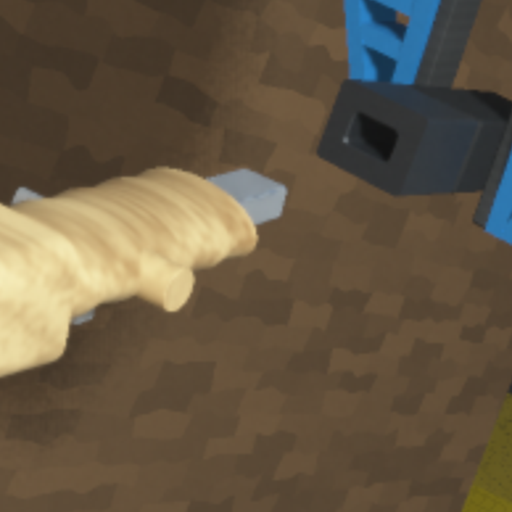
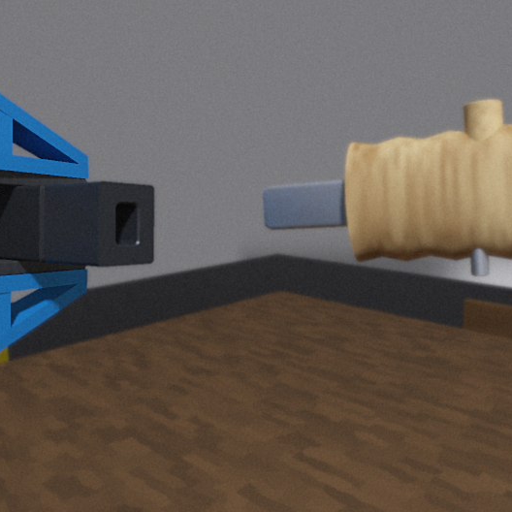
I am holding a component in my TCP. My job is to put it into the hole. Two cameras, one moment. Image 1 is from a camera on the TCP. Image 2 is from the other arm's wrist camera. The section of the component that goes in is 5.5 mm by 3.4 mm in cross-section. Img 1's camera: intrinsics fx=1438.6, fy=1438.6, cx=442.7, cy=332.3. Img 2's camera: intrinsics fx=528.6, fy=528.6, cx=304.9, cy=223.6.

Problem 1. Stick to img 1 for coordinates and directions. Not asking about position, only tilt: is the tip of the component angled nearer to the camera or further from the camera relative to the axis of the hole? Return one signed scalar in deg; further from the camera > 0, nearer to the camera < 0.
0
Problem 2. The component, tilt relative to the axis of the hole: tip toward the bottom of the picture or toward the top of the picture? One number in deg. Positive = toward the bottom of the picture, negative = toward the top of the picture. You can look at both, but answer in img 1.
-8
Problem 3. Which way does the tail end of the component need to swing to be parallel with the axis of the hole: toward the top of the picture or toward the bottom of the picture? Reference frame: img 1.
Up
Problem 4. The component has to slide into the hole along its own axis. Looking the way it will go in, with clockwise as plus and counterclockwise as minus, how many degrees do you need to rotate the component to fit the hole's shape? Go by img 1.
+3°
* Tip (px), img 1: (265, 191)
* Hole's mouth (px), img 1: (370, 137)
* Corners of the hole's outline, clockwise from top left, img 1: (355, 111), (398, 132), (386, 163), (344, 142)
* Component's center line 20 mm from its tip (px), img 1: (138, 230)
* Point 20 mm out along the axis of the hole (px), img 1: (272, 135)
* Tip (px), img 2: (268, 208)
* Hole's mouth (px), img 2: (127, 224)
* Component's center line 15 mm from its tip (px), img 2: (381, 200)
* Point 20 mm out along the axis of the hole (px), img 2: (235, 225)
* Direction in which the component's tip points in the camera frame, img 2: [-0.90, 0.05, 0.43]
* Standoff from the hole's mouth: 21 mm
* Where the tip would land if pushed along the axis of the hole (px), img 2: (155, 210)
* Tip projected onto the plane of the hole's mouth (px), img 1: (370, 187)
